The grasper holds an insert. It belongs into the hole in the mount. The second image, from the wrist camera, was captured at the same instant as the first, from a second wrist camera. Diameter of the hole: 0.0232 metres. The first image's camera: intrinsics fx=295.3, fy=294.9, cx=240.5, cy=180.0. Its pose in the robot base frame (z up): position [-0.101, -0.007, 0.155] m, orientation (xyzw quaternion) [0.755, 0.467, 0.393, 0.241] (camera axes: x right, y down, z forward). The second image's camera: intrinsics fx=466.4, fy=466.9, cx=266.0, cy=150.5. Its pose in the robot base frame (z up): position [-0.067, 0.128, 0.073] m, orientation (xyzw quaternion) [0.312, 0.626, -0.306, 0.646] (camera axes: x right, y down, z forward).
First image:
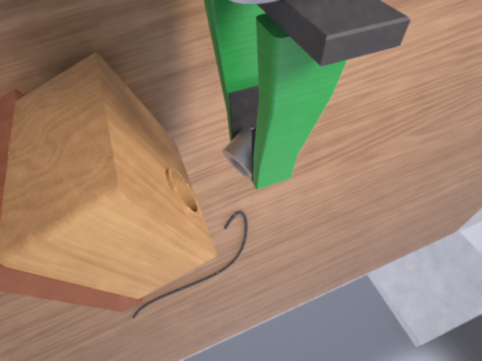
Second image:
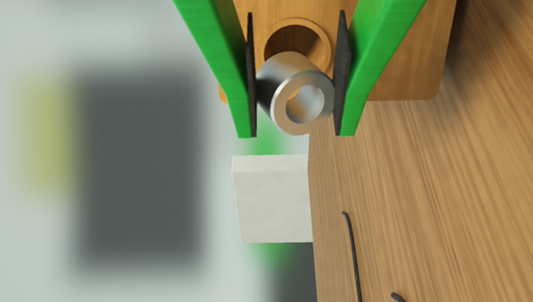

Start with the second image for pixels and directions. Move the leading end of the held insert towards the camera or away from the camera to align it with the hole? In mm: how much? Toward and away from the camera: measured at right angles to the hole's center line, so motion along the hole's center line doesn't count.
2.4 mm away

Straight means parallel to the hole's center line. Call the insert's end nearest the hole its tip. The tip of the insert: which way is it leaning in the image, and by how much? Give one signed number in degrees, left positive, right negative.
20.9°

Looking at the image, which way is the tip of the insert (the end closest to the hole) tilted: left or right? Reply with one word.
left

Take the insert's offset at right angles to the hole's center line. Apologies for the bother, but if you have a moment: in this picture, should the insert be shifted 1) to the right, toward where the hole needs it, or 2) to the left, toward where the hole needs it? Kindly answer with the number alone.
1
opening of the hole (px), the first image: (184, 191)
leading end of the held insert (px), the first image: (238, 166)
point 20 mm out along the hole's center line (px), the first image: (219, 171)
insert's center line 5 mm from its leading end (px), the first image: (245, 158)
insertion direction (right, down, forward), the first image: [-0.87, 0.49, 0.06]
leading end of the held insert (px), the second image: (284, 83)
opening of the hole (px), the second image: (294, 54)
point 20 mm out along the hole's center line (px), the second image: (296, 76)
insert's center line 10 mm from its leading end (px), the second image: (297, 96)
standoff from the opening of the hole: 29.3 mm
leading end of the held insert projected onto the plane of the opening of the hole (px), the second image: (282, 49)
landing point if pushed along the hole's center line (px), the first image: (185, 196)
